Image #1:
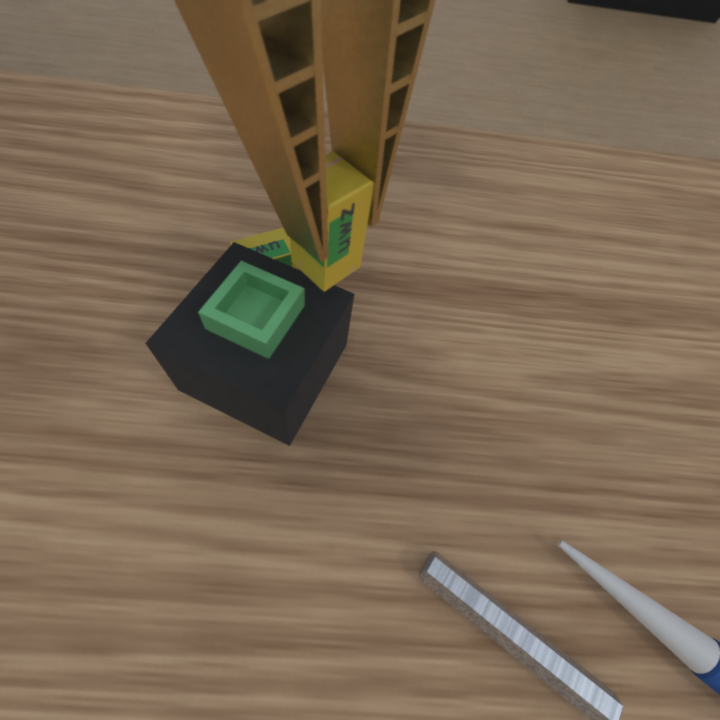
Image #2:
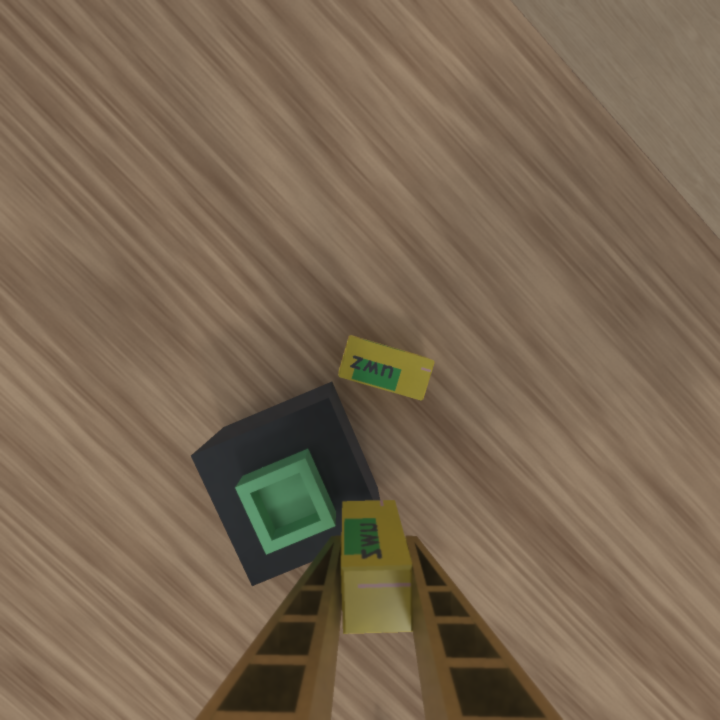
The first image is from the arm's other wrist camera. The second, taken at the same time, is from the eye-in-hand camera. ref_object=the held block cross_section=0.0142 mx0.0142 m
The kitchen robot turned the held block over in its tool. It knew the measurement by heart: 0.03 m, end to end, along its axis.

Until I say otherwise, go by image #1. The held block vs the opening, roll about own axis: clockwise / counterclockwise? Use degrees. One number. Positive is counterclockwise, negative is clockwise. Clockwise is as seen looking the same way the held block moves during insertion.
-21

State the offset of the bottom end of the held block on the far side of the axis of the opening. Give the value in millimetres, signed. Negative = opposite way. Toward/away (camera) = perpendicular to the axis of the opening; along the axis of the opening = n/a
9.7

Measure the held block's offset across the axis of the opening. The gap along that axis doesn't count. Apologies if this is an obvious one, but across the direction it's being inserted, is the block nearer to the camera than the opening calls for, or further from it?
further

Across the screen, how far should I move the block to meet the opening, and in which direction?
21.3 mm to the left

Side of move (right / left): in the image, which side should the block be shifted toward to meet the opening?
Left
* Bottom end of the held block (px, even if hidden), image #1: [326, 265]
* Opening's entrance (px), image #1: [252, 299]
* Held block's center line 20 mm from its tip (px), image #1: [328, 211]
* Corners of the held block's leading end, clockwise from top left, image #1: [294, 263], [327, 242], [357, 268], [324, 290]
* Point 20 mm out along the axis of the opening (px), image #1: [242, 248]
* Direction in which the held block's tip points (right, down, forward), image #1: [-0.09, 0.48, 0.87]
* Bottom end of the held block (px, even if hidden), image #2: [369, 524]
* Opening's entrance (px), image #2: [285, 506]
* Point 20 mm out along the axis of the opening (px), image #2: [272, 547]
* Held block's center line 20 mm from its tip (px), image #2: [374, 570]
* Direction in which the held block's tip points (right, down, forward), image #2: [-0.01, -0.09, 1.00]
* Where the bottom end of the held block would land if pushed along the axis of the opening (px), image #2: [368, 521]
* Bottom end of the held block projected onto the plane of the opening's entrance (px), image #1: [325, 270]

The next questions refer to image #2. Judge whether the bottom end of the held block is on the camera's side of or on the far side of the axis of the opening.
Far side

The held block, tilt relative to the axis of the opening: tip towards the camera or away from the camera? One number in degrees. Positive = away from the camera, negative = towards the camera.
0
